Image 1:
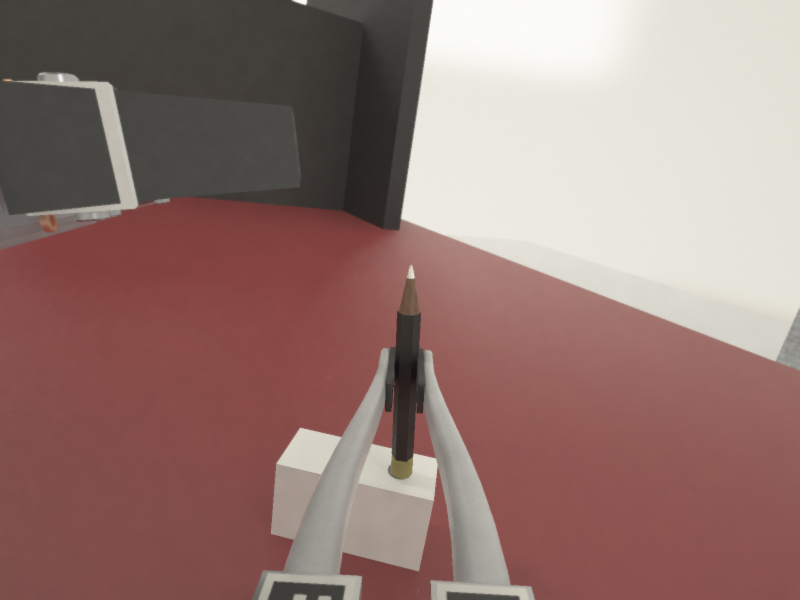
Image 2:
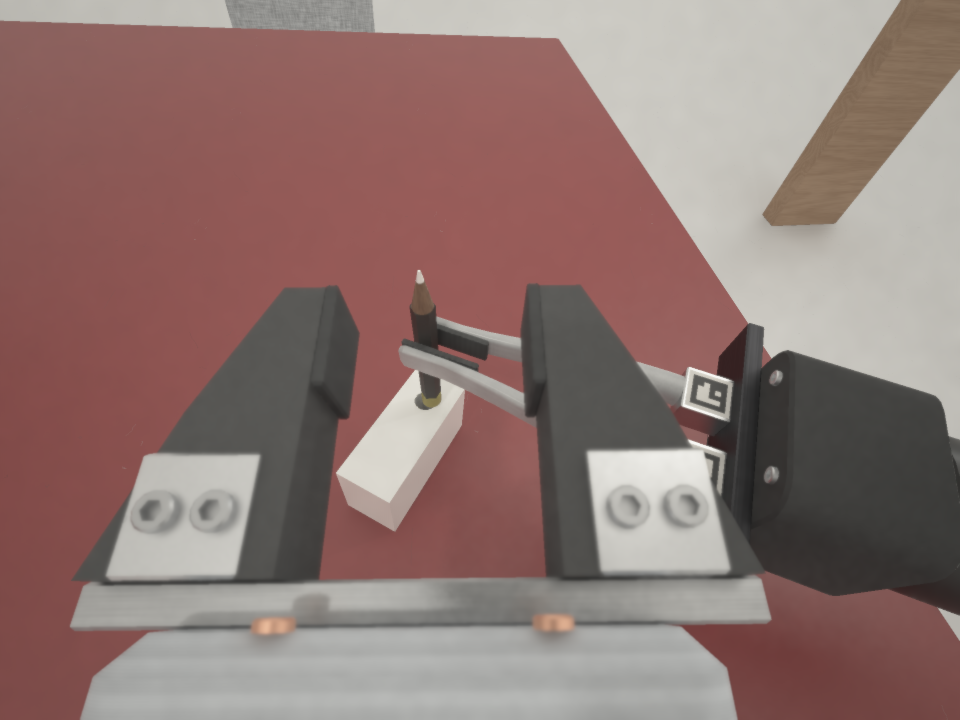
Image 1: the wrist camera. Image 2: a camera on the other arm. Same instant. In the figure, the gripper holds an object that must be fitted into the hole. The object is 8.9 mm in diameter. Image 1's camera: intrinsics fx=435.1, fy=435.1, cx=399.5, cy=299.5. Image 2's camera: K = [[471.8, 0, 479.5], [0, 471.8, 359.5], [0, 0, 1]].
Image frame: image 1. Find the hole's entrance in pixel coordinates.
(399, 470)
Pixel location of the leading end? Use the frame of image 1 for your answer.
(401, 473)
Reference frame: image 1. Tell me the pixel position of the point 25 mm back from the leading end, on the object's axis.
(404, 420)
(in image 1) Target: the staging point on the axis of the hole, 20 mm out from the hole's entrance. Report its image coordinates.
(406, 430)
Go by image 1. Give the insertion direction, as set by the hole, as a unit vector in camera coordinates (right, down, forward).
[-0.15, 0.94, 0.29]
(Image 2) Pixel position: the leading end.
(431, 399)
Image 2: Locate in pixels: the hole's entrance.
(425, 400)
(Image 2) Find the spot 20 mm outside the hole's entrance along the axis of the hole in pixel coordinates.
(425, 375)
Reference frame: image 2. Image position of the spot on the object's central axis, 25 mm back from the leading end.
(429, 372)
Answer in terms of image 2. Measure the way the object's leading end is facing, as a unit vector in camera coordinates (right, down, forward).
[-0.04, 0.52, 0.85]
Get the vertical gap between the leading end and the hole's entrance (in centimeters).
0.13
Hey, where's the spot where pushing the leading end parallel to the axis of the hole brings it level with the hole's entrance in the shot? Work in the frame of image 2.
(431, 401)
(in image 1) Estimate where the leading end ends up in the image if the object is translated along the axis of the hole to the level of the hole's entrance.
(401, 475)
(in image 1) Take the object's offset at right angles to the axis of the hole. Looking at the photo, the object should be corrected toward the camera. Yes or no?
No
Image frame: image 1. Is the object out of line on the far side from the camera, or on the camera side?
On the camera side, 2.8 mm.
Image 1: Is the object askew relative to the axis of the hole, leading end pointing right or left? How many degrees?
6° right
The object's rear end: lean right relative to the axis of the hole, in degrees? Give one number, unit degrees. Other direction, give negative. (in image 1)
-6
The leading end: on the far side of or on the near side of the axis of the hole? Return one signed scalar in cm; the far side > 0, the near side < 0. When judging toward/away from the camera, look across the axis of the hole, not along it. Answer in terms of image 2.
-0.04
